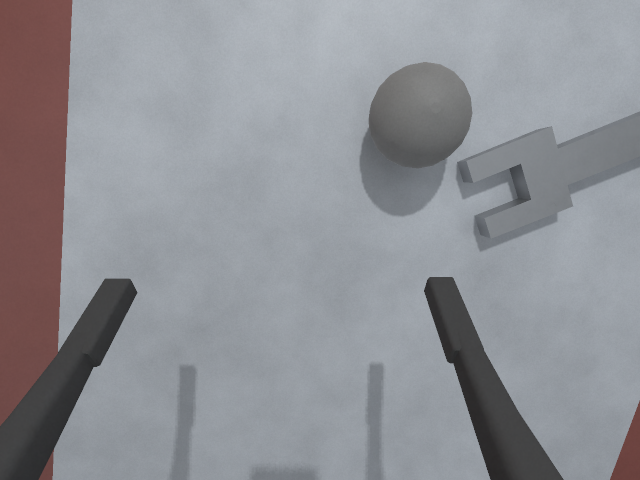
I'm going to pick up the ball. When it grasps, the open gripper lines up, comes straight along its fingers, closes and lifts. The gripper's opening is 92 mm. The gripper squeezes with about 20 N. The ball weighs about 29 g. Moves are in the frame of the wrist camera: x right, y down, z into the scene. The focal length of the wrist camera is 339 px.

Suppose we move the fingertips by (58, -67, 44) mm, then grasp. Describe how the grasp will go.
It's held firmly, and lifts cleanly.
